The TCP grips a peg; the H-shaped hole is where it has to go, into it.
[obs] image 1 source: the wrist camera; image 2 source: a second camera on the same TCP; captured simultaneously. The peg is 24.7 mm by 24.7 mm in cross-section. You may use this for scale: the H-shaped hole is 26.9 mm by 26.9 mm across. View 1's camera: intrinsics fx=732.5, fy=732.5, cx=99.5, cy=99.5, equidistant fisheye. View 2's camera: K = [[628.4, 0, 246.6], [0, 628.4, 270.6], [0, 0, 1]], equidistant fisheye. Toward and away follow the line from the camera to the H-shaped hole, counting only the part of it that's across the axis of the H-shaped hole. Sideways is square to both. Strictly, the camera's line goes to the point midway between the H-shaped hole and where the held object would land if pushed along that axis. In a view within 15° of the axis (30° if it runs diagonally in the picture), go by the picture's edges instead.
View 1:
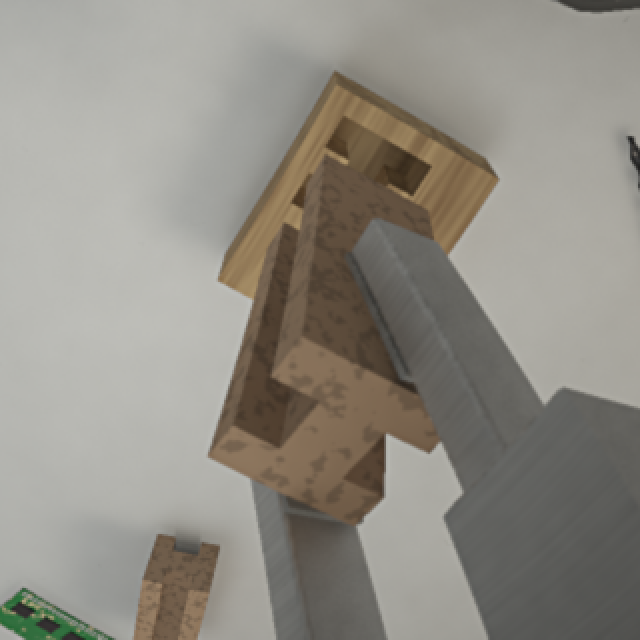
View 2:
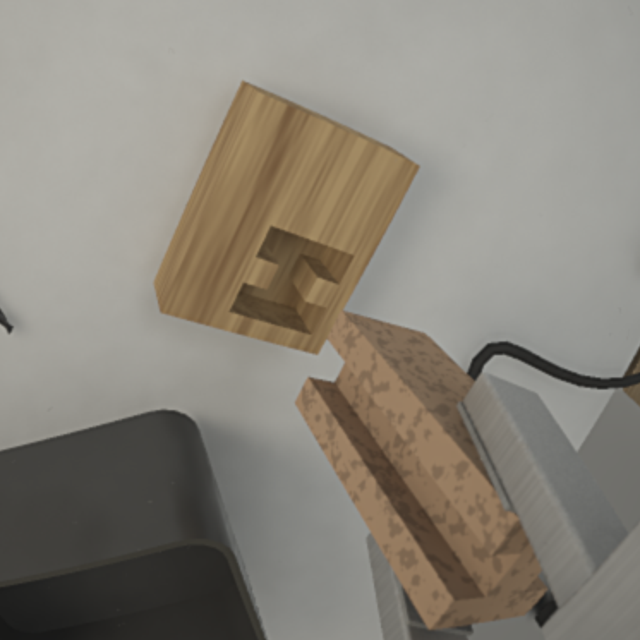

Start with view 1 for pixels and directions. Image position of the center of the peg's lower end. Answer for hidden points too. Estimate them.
(346, 230)
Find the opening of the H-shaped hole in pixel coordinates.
(361, 184)
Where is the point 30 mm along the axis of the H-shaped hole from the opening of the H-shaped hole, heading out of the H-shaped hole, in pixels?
(368, 233)
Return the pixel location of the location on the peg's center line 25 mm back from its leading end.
(343, 292)
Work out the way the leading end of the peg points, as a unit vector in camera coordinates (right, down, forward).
[0.32, -0.27, 0.91]
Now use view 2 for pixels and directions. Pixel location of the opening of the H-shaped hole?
(292, 283)
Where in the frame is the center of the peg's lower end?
(361, 367)
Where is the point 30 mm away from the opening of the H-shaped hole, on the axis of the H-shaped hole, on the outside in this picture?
(330, 343)
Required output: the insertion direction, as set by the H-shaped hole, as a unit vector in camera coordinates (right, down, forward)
[-0.24, -0.45, 0.86]
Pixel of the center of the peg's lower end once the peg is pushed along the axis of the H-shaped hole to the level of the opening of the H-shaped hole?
(310, 291)
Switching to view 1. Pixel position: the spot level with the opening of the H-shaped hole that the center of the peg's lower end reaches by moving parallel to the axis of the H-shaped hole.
(341, 171)
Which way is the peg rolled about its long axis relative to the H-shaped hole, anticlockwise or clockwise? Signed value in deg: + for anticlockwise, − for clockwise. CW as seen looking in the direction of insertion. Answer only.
1
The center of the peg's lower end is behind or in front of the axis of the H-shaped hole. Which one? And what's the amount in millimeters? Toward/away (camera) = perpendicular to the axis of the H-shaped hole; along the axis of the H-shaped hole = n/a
4.4 mm in front
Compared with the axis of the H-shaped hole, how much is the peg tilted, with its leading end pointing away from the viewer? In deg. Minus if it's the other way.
-2
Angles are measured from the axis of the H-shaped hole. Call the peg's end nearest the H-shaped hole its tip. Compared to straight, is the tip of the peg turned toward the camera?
Yes
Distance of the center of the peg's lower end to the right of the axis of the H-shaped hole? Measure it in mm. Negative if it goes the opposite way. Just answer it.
-4.5
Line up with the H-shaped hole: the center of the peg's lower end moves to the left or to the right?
right
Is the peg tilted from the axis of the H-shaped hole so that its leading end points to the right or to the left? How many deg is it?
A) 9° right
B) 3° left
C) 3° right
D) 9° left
C
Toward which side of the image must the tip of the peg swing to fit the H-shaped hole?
Left
